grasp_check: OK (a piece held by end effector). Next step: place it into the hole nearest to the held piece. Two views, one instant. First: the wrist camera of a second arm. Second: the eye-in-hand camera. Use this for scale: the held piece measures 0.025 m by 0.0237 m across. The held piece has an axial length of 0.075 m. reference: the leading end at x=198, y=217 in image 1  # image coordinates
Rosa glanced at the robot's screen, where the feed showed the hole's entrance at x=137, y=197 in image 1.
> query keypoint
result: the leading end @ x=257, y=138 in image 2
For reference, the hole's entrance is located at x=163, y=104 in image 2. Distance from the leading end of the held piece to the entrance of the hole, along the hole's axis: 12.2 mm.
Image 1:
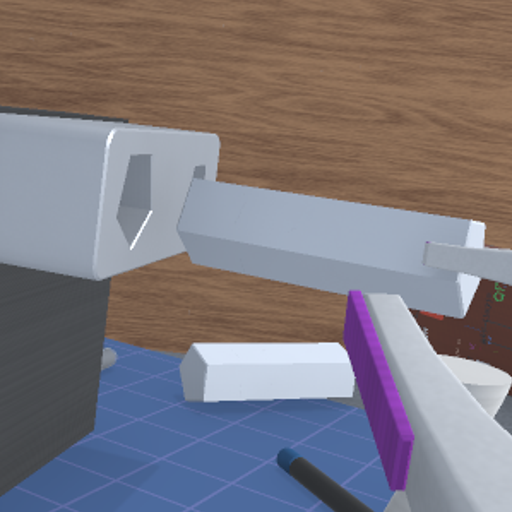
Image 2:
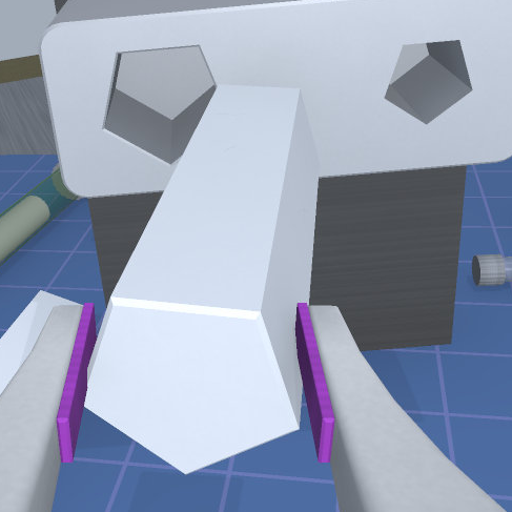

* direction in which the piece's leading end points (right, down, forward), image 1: [-0.85, -0.14, 0.51]
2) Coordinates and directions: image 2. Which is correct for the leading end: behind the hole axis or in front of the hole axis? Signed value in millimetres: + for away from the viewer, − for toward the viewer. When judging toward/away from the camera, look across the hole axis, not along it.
5.1
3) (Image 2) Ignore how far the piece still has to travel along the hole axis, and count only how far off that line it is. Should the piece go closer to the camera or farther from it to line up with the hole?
Closer
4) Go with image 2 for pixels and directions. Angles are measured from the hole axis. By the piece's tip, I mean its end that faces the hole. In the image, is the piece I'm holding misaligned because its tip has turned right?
Yes
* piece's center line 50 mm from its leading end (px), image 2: x=219, y=268
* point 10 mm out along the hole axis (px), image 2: x=162, y=119
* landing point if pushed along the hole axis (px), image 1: x=157, y=211
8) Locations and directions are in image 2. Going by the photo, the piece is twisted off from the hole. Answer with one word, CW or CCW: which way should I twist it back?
CCW
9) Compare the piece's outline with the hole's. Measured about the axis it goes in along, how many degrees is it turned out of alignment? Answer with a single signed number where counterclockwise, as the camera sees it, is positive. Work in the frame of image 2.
-5 degrees
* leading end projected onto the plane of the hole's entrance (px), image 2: x=251, y=117
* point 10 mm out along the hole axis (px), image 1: x=172, y=202
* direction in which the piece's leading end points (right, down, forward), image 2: [0.18, -0.46, 0.87]
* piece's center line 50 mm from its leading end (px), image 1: x=370, y=247
